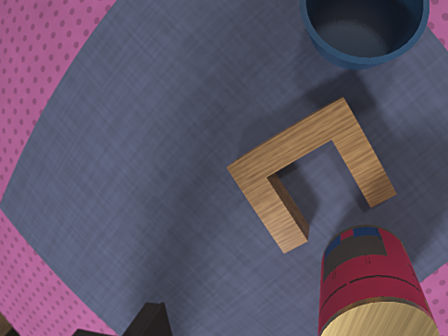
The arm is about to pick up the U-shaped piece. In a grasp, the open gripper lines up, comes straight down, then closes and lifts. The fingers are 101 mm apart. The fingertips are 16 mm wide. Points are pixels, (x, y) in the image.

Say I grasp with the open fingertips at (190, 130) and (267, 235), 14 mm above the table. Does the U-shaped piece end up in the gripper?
No
